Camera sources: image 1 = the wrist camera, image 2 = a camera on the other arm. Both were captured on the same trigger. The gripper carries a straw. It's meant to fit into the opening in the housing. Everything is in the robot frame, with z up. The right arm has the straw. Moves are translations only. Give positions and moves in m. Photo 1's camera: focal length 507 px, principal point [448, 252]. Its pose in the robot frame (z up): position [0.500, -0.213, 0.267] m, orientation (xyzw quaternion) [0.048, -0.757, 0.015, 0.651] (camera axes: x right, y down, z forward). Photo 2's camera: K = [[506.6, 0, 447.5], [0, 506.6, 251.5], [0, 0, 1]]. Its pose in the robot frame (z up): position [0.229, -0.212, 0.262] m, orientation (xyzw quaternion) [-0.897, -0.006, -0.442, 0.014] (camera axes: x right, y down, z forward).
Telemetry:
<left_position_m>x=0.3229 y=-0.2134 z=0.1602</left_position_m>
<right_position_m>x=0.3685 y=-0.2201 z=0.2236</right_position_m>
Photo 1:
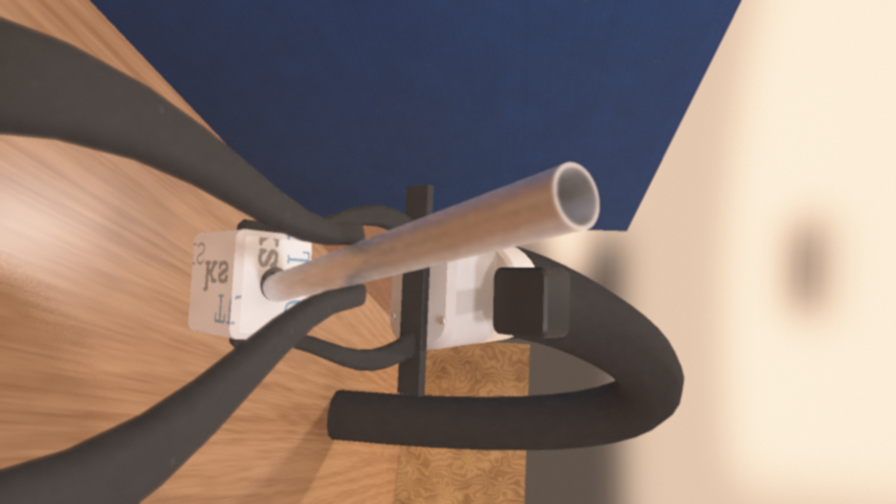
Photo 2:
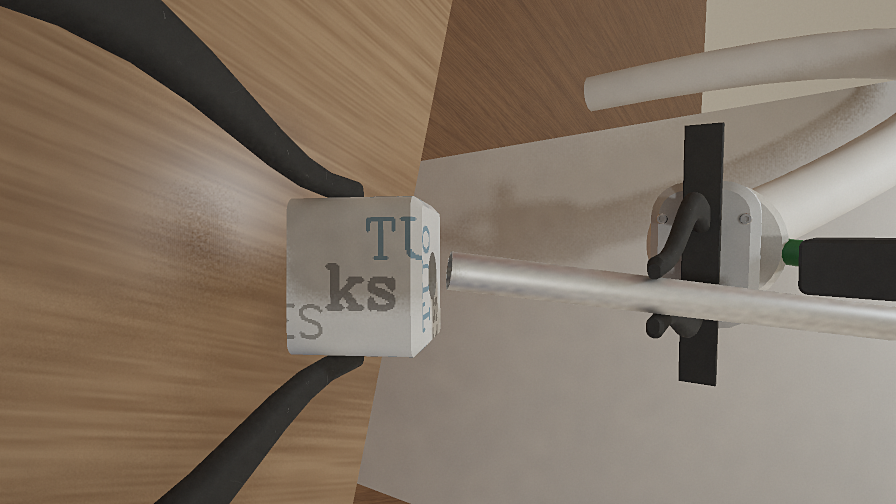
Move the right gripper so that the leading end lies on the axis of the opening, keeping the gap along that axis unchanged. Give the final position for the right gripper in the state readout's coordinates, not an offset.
x=0.3670 y=-0.2214 z=0.2244
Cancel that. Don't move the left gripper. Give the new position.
x=0.3229 y=-0.2134 z=0.1602
